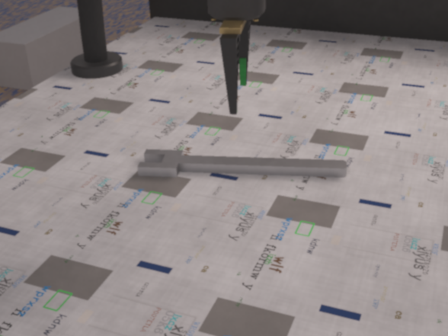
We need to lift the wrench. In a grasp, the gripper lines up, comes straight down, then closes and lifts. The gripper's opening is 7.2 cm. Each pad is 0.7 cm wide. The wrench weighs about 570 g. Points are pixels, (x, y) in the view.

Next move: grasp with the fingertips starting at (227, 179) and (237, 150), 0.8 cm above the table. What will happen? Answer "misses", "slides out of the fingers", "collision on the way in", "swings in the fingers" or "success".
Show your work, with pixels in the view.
Way in: clear.
The fingers overlap it by 0.4 cm from their tips.
Width at the pads: 2.0 cm
Once gripped, the pads press on it head-on.
Weight: about 570 g
Center of mass: (232, 165), 0.1 cm horizontally from the middle of where it's gripped
The pads can hold that.
Answer: success
